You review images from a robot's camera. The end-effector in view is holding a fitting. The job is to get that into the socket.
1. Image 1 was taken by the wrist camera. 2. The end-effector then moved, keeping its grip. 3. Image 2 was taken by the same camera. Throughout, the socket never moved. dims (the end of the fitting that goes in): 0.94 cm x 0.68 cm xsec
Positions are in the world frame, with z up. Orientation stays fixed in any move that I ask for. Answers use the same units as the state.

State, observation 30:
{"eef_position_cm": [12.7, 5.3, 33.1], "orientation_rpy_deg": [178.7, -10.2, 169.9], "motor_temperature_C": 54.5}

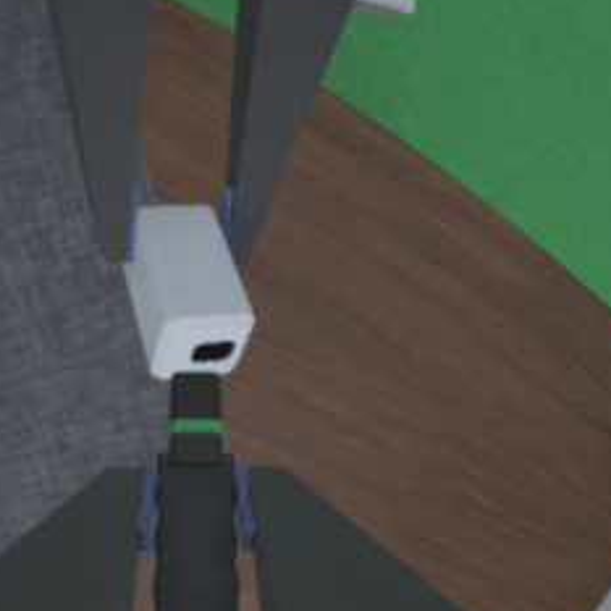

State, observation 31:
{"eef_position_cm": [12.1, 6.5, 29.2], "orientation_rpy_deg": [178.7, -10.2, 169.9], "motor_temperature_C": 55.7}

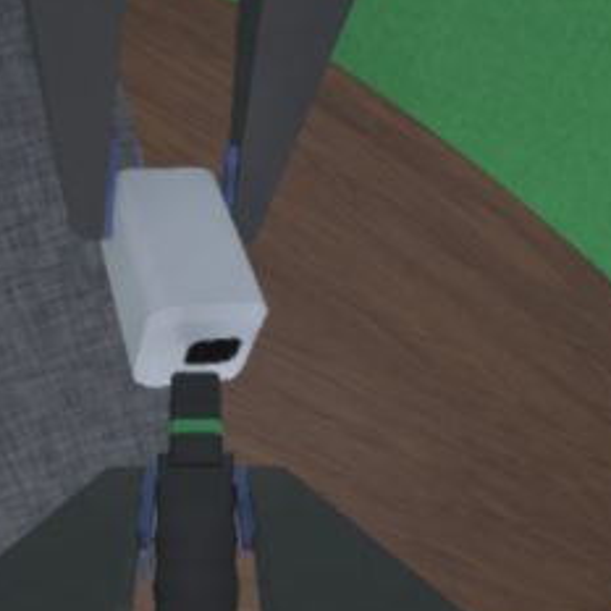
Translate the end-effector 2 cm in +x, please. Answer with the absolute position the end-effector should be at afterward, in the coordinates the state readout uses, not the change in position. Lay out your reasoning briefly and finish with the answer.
Now at [12.1, 6.5, 29.2]
Move by [2.0, 0.0, 0.0]
x: 12.1 + 2.0 = 14.1
y: 6.5 + 0.0 = 6.5
z: 29.2 + 0.0 = 29.2
Answer: [14.1, 6.5, 29.2]

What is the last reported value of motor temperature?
55.7 C
